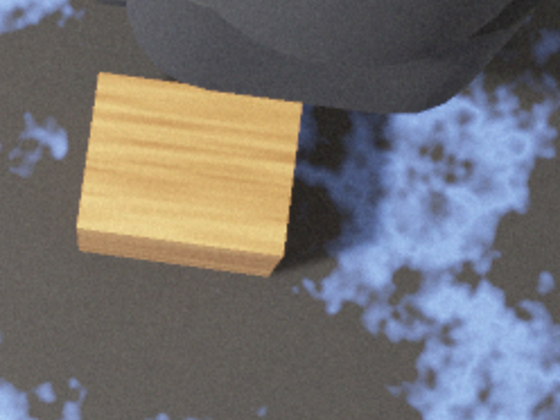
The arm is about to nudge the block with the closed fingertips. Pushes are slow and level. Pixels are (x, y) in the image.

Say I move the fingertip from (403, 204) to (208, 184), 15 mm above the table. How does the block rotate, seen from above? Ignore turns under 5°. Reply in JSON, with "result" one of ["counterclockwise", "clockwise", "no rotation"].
{"result": "no rotation"}
